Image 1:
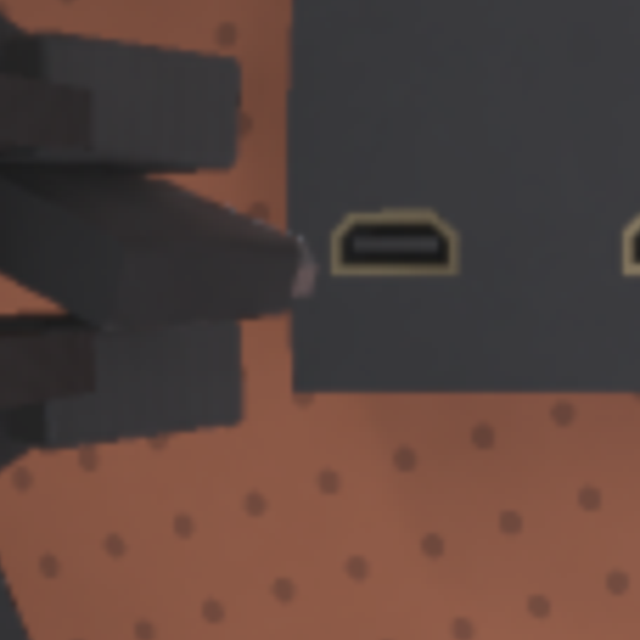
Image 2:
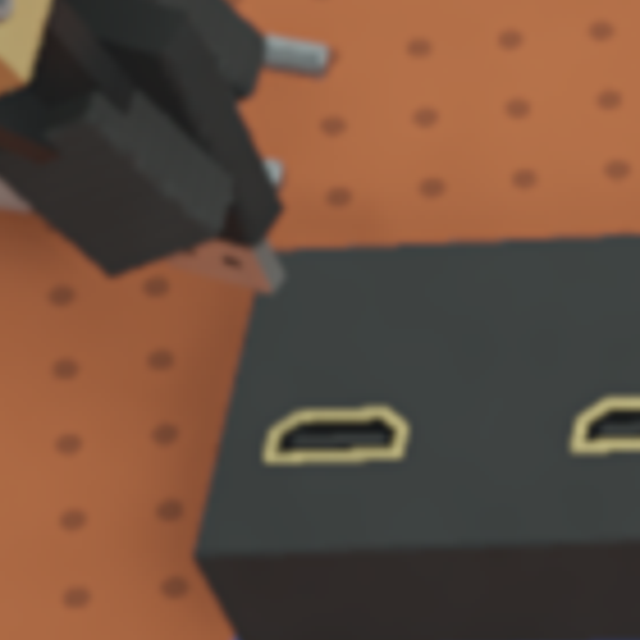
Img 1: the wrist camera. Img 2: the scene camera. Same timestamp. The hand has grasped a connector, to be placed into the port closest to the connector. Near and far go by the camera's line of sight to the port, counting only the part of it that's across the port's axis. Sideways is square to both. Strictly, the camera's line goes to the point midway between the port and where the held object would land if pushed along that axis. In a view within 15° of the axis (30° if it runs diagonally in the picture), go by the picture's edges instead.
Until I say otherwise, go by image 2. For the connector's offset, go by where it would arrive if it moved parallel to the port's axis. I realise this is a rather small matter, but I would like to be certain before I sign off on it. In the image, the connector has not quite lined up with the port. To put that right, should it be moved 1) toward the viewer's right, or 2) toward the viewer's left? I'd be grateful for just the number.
1
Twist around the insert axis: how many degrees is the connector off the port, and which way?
20°, clockwise
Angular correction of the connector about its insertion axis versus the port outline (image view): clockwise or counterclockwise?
counterclockwise
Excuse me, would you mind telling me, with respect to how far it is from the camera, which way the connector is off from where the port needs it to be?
Too far from the camera
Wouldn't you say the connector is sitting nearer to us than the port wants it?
No
